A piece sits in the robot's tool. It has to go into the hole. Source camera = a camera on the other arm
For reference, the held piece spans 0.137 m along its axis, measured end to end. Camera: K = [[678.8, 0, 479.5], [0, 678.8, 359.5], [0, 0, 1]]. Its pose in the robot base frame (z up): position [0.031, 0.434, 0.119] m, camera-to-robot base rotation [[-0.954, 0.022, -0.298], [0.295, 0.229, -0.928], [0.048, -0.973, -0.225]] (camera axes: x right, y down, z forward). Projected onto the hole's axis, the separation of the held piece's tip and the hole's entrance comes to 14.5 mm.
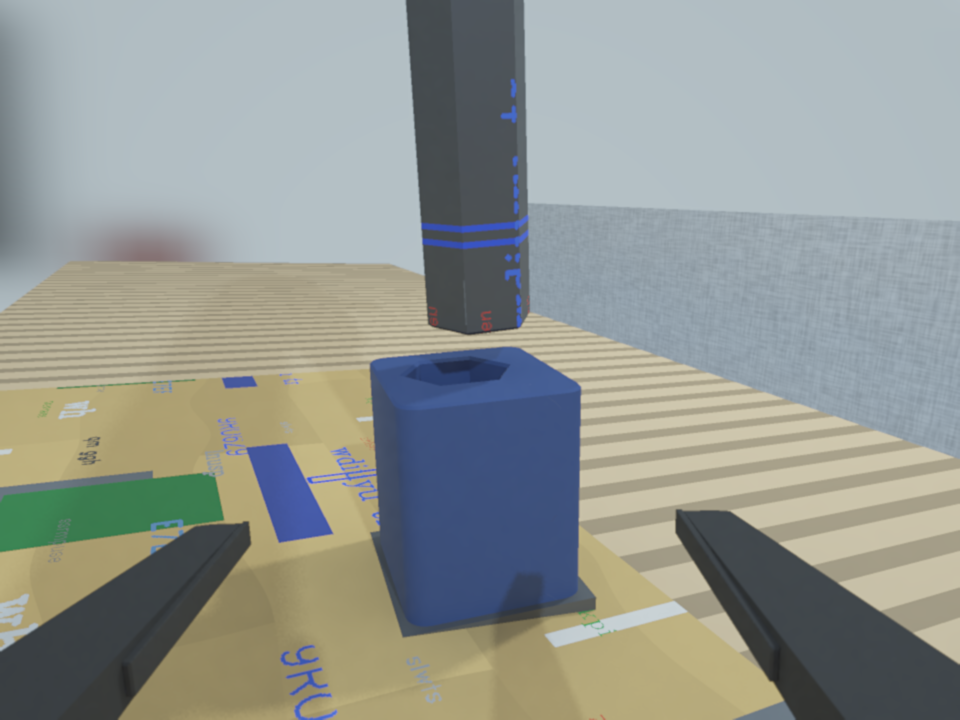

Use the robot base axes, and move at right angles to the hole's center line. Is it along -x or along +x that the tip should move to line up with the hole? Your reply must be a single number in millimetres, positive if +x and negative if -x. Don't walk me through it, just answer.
8.6
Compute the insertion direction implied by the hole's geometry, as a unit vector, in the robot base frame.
[-0.07, 0.00, -1.00]
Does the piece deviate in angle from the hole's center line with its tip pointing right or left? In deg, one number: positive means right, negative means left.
1.3
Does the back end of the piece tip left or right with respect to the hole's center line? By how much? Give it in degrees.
1.3° left
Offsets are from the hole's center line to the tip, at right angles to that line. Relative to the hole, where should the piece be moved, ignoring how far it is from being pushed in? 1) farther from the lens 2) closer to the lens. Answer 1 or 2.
2
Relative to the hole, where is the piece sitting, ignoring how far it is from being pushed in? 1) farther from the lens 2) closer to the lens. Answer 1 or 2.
1
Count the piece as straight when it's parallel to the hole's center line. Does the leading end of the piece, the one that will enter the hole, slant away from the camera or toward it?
away
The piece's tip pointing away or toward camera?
away
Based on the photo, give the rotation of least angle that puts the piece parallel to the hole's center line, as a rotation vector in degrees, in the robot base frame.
[4, -2, 0]
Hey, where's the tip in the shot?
[480, 321]
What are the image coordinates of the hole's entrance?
[456, 369]
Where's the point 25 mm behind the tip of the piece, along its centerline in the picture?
[476, 241]
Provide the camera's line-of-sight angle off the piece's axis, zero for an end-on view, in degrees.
74.6
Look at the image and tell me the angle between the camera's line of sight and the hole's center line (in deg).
75.0
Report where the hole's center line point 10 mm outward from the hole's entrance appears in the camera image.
[455, 338]
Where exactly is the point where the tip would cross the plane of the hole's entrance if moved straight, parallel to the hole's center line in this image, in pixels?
[481, 366]
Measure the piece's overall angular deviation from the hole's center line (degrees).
4.6
